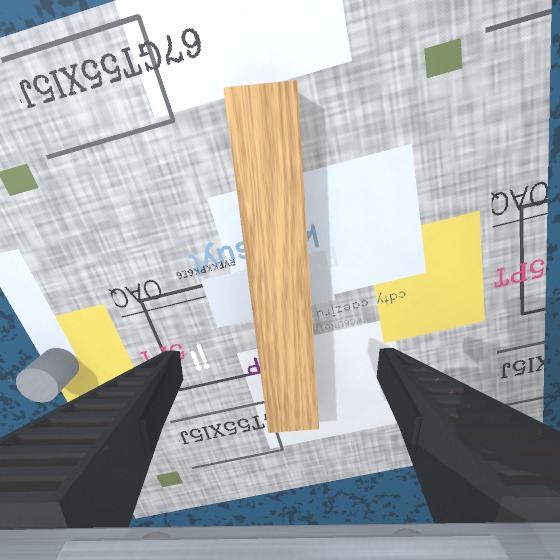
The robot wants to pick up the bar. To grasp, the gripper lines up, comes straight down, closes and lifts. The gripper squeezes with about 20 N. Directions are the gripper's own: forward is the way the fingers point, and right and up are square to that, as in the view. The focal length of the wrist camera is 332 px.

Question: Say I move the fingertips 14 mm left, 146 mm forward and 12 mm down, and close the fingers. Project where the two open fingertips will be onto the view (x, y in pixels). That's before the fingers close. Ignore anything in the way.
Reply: (217, 264) and (302, 264)

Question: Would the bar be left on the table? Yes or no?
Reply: Yes
